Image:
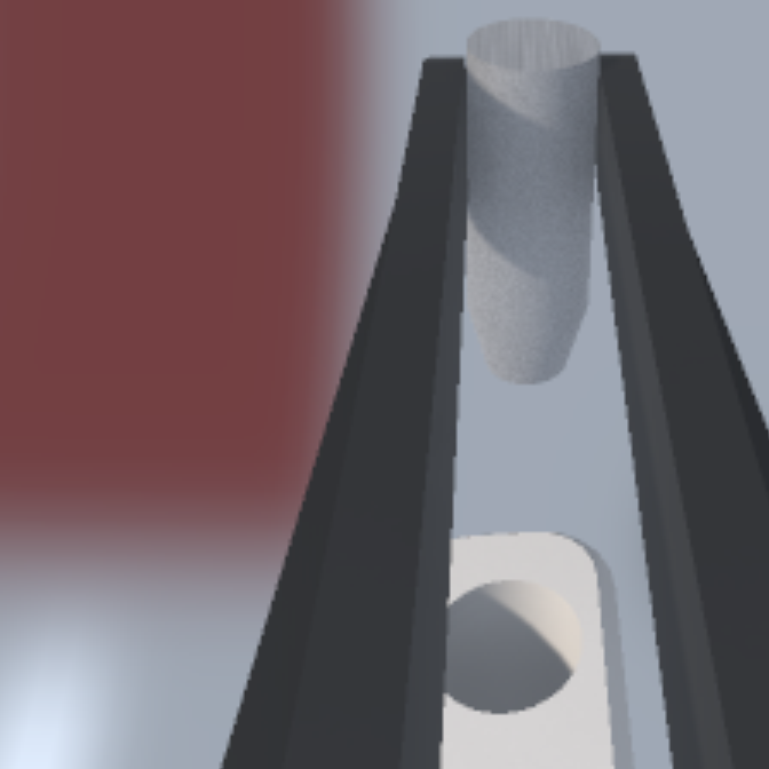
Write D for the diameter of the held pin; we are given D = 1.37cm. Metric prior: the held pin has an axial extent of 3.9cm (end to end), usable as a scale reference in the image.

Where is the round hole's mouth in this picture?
(506, 642)
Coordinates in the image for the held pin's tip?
(526, 358)
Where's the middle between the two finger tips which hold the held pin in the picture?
(530, 95)
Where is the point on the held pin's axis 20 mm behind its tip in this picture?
(530, 207)
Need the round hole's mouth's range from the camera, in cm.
12.6 cm
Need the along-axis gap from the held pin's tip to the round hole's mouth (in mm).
9 mm
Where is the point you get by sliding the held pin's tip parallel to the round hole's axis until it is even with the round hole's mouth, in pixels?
(528, 420)
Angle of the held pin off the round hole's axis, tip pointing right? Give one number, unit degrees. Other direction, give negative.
-2.1
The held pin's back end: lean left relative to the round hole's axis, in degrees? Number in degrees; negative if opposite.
-2.1
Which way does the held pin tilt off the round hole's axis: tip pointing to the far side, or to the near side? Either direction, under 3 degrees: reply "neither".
neither
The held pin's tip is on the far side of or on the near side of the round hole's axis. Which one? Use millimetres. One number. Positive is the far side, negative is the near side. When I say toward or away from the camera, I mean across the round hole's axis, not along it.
30
